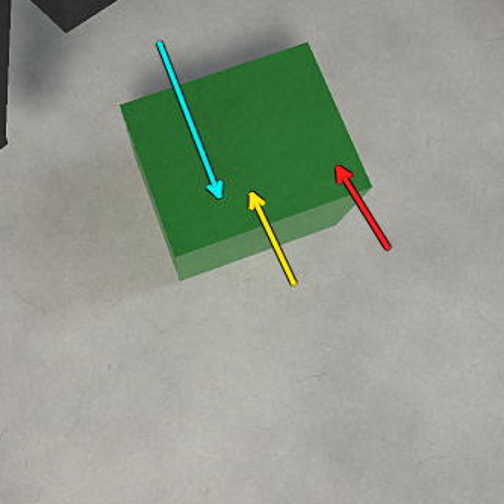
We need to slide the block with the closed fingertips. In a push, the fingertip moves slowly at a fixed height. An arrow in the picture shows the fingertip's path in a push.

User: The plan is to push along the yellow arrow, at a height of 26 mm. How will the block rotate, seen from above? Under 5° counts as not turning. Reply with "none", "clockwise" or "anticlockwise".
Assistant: none

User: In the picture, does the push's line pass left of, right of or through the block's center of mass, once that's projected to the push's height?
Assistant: Through it

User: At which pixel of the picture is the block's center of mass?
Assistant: [238, 171]

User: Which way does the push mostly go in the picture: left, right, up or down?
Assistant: up

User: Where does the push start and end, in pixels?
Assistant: From [293, 283] to [251, 194]
